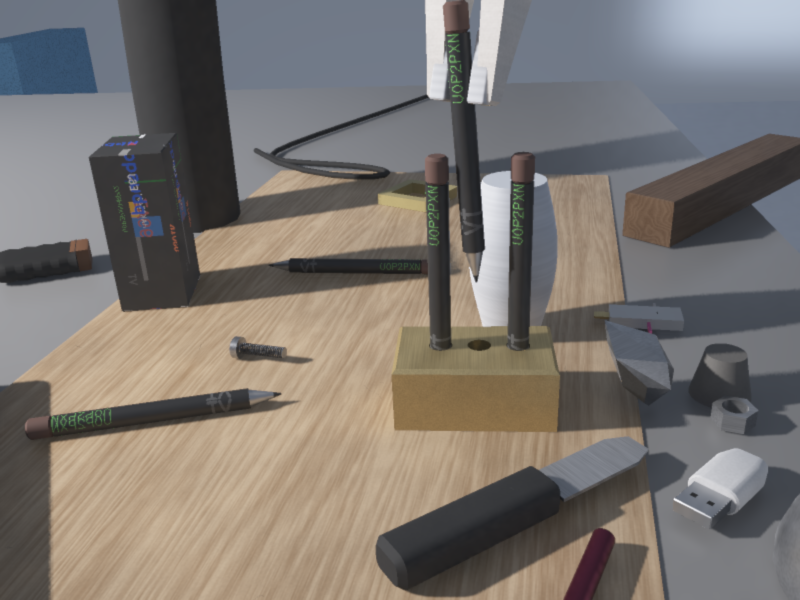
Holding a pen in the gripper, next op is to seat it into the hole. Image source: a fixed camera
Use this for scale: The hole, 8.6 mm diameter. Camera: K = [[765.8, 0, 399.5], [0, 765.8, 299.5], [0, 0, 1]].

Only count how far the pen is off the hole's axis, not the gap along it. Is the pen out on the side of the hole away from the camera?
No
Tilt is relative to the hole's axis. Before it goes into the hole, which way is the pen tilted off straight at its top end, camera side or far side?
Far side
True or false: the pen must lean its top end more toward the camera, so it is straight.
True
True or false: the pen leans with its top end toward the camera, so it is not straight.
False
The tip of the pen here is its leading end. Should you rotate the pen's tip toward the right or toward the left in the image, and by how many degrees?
Toward the left, 4°
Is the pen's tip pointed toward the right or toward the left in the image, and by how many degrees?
Toward the right, 4°
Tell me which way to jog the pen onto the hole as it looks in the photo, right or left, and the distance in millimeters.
Right, 1.0 millimeters
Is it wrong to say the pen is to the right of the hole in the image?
Yes
